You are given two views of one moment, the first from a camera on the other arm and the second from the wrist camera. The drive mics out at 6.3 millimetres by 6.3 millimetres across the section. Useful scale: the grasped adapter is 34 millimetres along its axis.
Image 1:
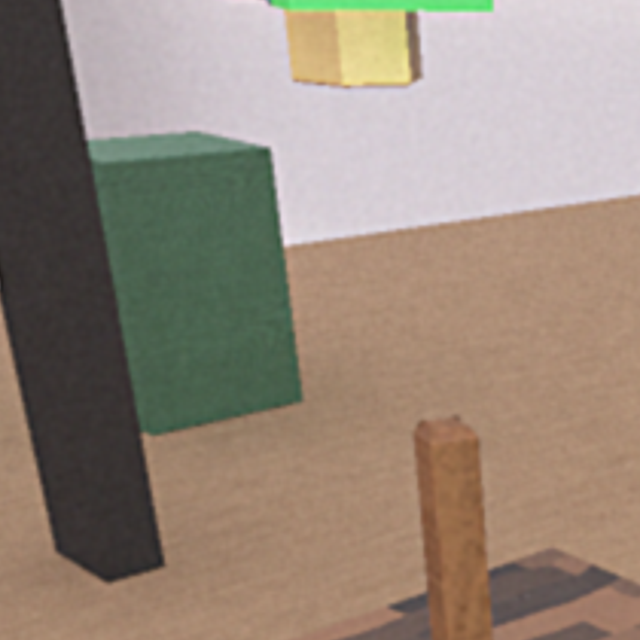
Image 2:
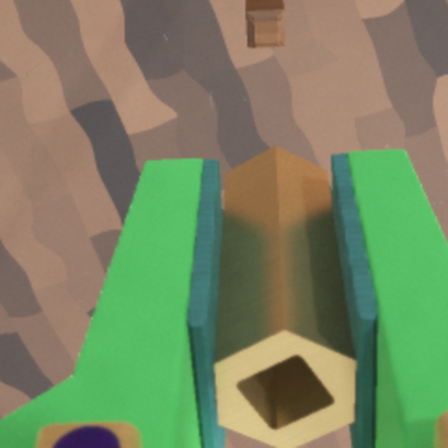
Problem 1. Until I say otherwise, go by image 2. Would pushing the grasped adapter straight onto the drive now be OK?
No. Turn the grasped adapter 29° clockwise, as seen from its tail end. Shift the grasped adapter 0.5 mm left and 6.7 mm towards the camera. Then slide it straight on.
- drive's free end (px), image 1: [444, 423]
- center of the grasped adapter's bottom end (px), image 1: [359, 81]
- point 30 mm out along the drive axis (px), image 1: [424, 166]
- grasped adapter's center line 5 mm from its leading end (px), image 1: [354, 30]
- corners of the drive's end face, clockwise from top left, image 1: [416, 420], [457, 414], [473, 426], [432, 432]
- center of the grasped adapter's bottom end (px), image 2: [276, 195]
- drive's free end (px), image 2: [266, 31]
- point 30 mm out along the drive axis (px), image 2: [269, 114]
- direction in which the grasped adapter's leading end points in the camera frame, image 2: [0.00, -0.46, 0.89]
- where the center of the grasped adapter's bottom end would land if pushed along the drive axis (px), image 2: [270, 70]
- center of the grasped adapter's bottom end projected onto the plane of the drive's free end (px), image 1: [393, 432]
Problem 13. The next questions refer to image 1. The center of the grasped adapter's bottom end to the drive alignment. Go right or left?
right
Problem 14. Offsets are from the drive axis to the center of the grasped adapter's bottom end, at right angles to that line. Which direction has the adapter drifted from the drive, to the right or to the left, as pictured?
It has drifted to the left.
